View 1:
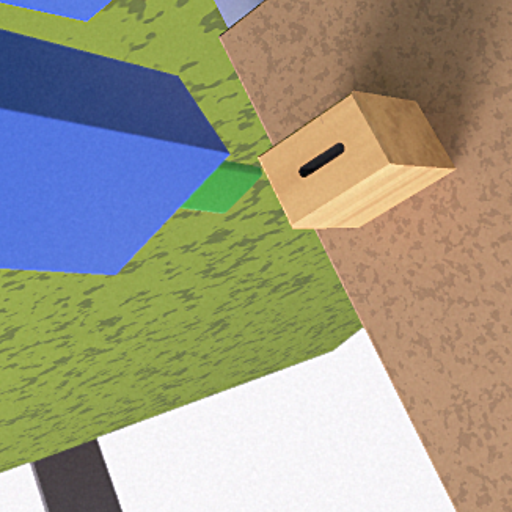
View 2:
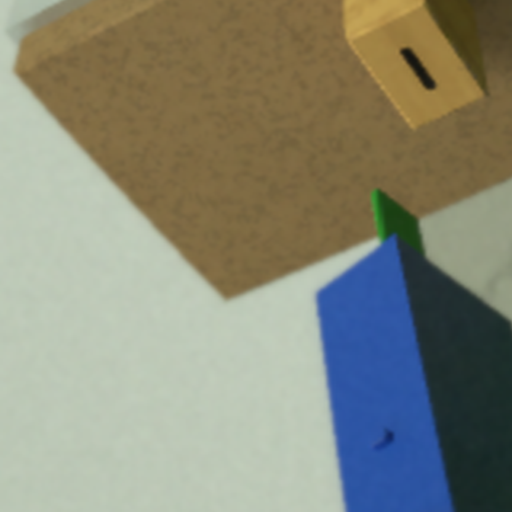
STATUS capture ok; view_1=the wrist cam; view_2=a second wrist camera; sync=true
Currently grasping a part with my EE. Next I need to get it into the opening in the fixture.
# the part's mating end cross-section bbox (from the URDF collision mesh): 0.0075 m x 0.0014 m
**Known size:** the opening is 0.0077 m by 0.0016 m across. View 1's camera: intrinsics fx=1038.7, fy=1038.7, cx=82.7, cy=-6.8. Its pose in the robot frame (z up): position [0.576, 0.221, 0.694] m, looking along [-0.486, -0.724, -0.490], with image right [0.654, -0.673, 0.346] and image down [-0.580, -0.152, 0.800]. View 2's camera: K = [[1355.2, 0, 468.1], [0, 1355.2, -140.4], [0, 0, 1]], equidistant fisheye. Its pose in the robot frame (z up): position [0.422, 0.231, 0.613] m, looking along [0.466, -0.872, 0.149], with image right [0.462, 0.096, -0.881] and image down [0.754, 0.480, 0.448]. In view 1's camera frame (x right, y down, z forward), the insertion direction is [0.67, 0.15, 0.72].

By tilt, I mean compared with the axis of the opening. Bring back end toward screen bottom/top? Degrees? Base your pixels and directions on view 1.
Toward screen bottom, 4°
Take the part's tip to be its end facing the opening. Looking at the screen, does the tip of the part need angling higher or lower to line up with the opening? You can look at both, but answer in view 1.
Higher
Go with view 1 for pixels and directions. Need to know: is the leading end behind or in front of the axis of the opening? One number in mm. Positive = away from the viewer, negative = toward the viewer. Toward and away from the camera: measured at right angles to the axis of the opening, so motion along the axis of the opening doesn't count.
-2.5
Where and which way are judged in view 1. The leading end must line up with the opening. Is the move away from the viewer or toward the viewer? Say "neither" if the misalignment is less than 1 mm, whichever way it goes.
Away
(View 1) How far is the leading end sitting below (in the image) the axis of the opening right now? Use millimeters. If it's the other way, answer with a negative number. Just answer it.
4.1
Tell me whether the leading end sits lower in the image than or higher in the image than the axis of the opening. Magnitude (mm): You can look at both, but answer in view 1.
4.1 mm lower
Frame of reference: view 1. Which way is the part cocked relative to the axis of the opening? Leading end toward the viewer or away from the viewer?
Toward
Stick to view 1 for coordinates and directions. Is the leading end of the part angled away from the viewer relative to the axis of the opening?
No
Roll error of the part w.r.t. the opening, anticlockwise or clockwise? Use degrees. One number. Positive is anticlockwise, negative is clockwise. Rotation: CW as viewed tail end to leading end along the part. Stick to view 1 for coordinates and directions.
12
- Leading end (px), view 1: (240, 190)
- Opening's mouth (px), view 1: (321, 160)
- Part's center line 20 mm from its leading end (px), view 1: (122, 171)
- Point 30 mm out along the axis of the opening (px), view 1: (184, 150)
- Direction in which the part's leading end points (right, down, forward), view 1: [0.70, 0.22, 0.68]
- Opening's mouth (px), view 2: (418, 69)
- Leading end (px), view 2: (394, 206)
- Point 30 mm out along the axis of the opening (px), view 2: (437, 238)
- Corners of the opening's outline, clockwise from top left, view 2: (398, 50), (409, 45), (438, 86), (427, 91)
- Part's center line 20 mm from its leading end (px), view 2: (420, 333)
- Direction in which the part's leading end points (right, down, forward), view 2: [-0.18, -0.44, 0.88]
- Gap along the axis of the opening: 22.4 mm
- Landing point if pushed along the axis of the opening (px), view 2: (385, 84)
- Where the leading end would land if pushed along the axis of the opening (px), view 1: (337, 192)
